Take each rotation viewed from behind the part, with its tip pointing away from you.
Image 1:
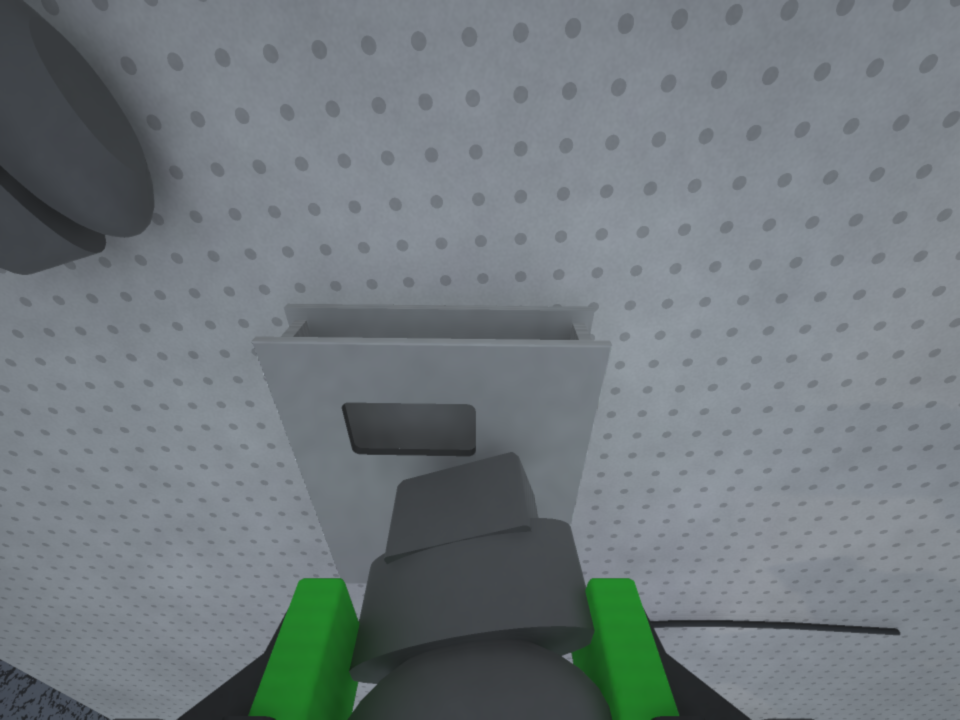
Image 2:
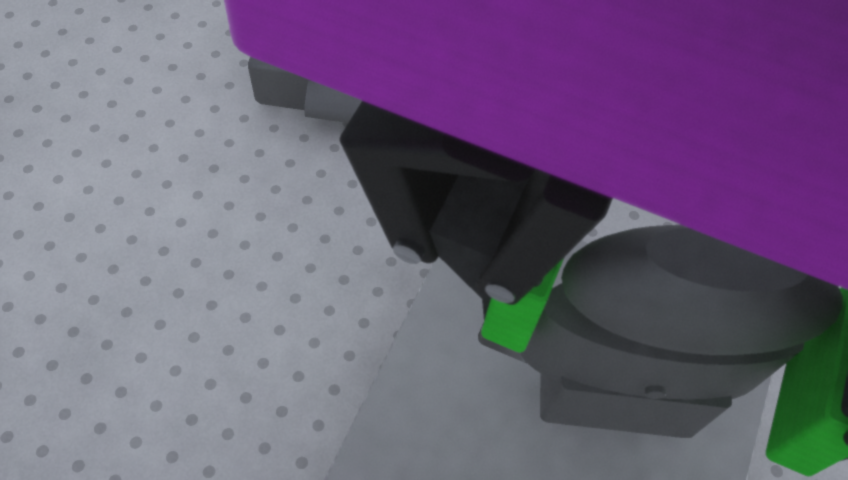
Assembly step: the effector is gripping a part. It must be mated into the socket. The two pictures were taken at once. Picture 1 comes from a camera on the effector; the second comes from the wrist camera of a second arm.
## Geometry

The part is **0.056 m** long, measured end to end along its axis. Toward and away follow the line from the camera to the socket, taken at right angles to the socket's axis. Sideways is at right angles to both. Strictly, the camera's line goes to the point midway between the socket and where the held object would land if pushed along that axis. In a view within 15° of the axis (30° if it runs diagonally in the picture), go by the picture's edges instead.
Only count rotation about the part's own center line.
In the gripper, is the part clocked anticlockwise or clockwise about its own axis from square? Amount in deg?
19.0° anticlockwise
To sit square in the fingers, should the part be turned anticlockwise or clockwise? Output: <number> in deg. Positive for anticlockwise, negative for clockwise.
-19.0
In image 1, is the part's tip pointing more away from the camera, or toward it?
Away
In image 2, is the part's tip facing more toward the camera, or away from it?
Away
